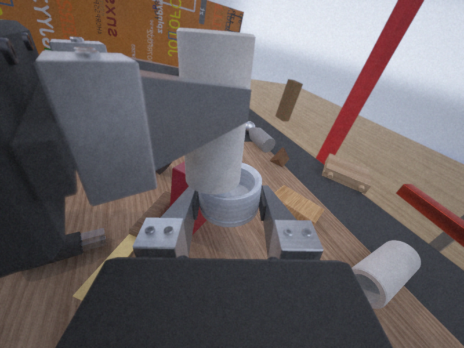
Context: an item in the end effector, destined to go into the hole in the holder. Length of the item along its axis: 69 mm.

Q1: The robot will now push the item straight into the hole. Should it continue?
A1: Not yet. Tilt the item's back end 3 degrees left, pivoting on its tip. Shift the item 9.7 mm right and 6.6 mm to the far side. Then guide it straight in.
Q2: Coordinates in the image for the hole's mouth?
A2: x=229, y=177
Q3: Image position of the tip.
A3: x=213, y=177
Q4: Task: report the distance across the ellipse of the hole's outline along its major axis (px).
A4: 52
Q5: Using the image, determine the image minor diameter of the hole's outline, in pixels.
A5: 30
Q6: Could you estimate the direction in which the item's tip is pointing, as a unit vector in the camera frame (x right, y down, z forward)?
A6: [-0.07, 0.83, 0.55]
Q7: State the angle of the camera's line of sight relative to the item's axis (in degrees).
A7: 56
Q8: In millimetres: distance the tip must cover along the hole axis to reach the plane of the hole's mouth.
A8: 5.0 mm
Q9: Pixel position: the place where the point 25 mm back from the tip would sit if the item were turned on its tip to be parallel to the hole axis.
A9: x=211, y=137
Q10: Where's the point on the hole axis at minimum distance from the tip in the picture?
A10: x=229, y=170
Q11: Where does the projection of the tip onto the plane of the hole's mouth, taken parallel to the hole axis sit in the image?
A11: x=213, y=184
